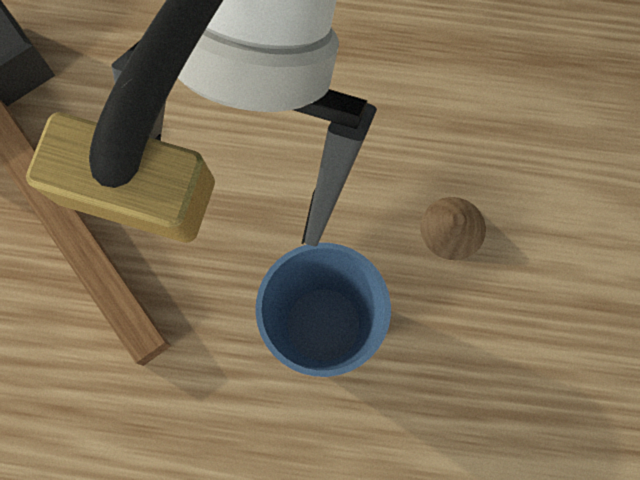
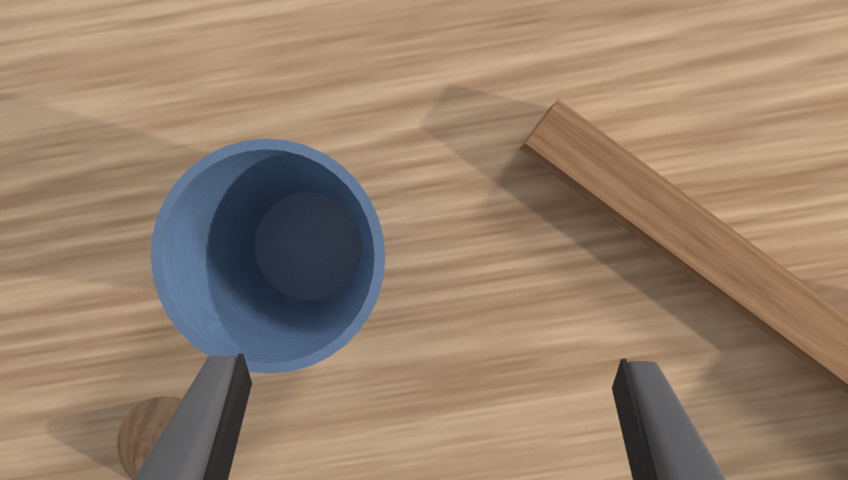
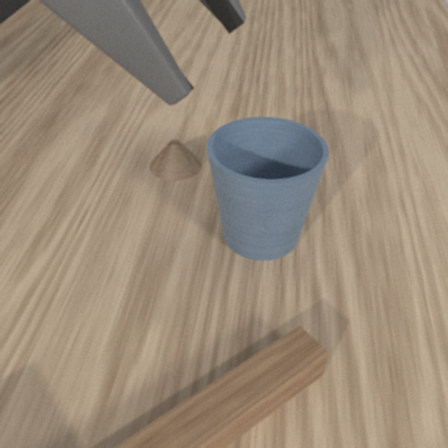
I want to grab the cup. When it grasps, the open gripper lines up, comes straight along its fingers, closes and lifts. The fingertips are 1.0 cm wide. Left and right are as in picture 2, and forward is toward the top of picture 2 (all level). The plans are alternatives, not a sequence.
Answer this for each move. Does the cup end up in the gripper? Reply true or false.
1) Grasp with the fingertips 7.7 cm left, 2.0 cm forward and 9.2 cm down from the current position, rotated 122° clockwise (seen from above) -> false
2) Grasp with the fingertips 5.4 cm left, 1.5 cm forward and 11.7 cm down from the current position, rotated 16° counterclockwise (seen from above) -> true
